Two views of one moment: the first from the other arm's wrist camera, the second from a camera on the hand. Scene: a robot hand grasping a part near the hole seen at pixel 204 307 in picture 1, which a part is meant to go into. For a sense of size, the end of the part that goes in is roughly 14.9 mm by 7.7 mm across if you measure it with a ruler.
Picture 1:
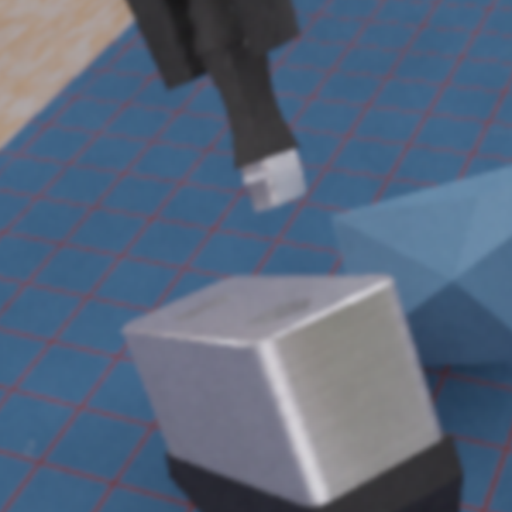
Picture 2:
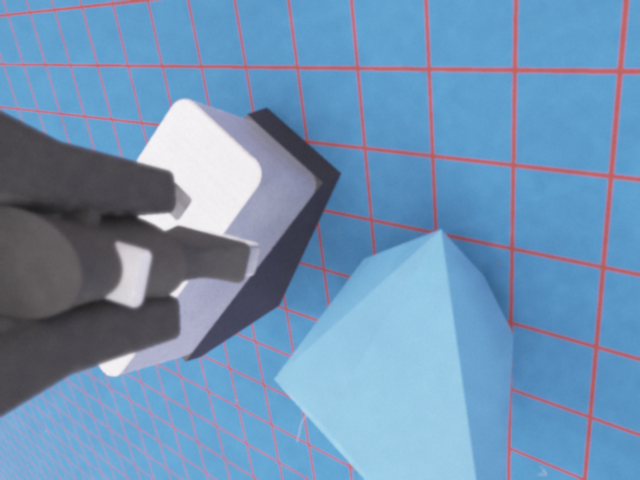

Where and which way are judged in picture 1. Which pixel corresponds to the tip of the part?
(281, 202)
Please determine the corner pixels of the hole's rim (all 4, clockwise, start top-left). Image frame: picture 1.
(170, 319), (223, 295), (238, 295), (183, 320)
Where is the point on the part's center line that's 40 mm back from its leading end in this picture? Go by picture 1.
(232, 42)
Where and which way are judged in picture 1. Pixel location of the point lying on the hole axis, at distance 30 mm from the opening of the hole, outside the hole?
(159, 187)
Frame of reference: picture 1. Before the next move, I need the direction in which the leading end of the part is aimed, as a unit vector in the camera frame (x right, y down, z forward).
[0.32, 0.92, 0.23]
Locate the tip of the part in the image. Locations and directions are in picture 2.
(231, 252)
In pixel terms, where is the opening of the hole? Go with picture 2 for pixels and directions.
(168, 193)
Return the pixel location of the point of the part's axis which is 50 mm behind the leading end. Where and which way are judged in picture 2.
(85, 258)
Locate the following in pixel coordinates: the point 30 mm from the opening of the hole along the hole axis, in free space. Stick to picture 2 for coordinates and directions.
(88, 185)
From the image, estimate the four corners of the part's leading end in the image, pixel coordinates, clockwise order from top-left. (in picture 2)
(208, 230), (260, 244), (254, 274), (202, 260)
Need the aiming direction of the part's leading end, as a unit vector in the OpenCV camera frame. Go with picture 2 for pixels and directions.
[0.34, -0.02, 0.94]
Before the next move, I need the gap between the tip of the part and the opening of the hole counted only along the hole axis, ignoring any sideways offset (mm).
15 mm
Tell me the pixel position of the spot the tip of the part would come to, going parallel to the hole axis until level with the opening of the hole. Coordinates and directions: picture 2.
(261, 251)
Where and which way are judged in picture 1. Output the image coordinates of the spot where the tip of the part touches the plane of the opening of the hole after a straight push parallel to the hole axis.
(300, 257)
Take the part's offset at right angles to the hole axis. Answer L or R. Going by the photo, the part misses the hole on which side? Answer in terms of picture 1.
R
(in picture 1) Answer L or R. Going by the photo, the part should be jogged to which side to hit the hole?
L
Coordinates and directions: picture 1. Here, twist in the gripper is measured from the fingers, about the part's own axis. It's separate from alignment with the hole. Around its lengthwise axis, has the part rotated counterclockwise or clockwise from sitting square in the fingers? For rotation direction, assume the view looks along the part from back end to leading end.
Clockwise
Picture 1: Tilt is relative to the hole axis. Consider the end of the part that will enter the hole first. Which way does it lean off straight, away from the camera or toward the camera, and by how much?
Toward the camera, 4°
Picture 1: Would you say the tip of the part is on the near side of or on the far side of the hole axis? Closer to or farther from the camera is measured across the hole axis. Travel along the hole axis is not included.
Far side
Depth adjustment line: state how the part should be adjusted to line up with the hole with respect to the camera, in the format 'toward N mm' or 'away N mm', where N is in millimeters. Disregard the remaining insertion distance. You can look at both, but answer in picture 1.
toward 20 mm
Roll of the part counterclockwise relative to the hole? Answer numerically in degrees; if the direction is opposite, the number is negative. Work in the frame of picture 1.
27
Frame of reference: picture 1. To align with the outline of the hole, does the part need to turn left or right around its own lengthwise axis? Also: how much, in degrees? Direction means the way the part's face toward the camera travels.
Left, 27°
